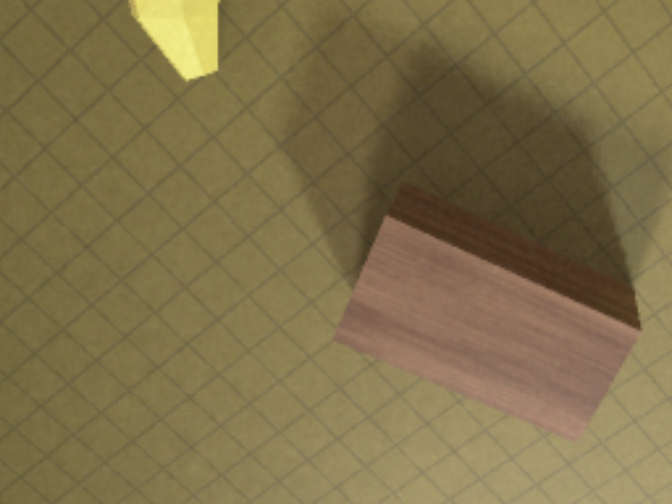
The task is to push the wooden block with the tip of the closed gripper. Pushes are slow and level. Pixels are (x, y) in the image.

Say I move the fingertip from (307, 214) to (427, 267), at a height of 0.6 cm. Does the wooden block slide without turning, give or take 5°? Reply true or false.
true
